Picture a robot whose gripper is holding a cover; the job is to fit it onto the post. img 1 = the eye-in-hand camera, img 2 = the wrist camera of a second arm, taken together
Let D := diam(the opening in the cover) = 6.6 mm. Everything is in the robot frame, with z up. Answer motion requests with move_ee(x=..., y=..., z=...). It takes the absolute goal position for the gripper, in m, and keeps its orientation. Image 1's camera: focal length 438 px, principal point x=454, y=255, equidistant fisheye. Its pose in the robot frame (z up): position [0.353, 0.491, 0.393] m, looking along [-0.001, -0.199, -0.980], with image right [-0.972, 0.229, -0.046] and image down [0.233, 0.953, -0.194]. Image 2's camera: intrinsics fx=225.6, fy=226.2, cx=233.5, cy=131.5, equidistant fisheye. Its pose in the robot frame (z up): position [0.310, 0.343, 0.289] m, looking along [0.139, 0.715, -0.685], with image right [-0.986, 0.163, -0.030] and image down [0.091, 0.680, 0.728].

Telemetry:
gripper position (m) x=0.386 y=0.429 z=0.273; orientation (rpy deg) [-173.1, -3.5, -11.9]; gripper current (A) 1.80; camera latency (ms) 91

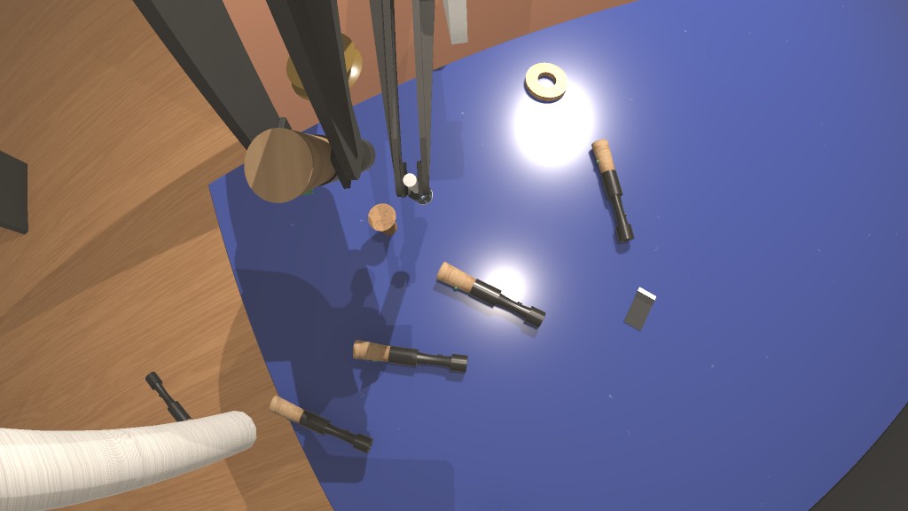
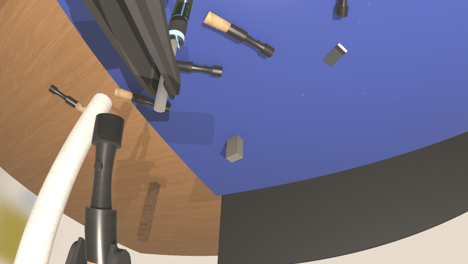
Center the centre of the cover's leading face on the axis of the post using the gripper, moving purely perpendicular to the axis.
move_ee(x=0.367, y=0.444, z=0.269)
